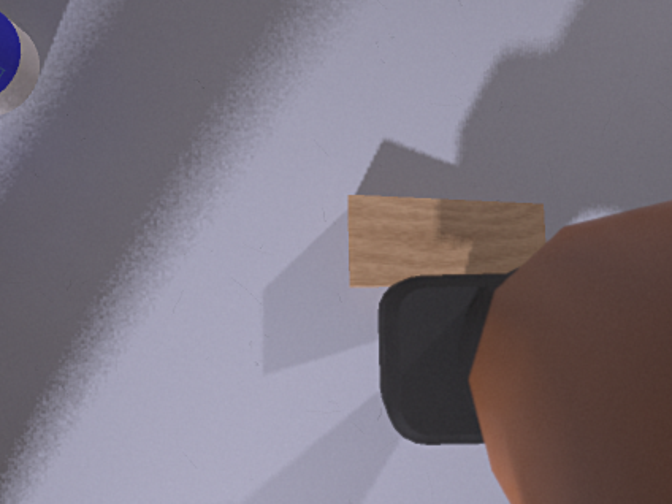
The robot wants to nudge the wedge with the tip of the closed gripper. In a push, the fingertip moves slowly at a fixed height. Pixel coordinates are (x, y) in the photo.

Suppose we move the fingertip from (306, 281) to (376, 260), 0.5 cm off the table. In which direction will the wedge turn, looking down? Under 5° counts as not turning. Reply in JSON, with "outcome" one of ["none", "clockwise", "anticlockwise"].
{"outcome": "none"}
